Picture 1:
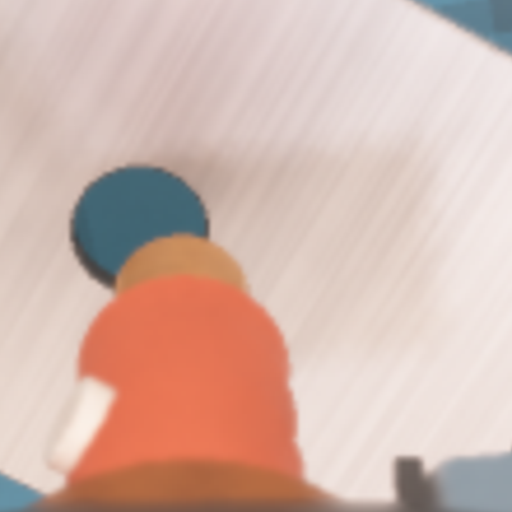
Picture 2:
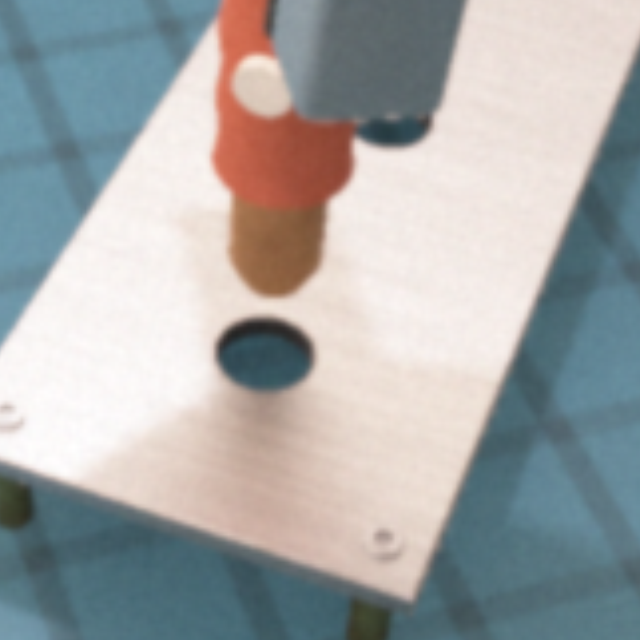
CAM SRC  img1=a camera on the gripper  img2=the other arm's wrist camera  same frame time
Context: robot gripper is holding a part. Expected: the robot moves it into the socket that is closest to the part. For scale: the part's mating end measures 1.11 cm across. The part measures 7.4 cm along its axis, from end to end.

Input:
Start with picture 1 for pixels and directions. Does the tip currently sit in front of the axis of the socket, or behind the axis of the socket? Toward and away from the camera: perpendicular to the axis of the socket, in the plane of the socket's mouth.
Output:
behind
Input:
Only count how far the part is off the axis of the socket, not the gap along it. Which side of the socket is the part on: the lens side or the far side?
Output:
the far side
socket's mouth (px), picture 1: [139, 231]
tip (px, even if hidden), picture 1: [181, 282]
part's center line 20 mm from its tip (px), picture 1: [183, 385]
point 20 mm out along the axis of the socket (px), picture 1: [135, 322]
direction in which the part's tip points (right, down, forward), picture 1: [0.05, -0.26, 0.96]
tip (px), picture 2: [273, 275]
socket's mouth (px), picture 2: [265, 353]
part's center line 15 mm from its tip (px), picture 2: [281, 180]
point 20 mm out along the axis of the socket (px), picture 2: [275, 233]
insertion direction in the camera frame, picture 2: [-0.04, 0.66, 0.75]
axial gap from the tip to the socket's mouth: 9.5 mm
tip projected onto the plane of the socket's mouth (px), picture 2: [268, 330]
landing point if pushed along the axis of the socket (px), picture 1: [180, 241]
